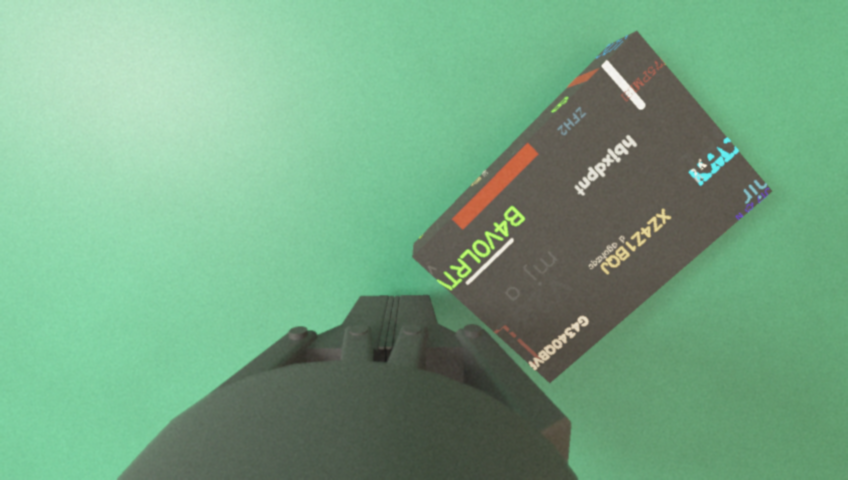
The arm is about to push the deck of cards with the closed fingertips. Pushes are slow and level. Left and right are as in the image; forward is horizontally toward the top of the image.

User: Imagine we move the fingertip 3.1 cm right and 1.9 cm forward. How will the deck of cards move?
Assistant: It slides along with almost no turn.

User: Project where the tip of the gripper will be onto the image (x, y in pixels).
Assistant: (490, 270)

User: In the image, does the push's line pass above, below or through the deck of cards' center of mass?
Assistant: Through it

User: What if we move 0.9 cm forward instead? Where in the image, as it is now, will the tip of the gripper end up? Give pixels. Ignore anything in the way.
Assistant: (395, 300)
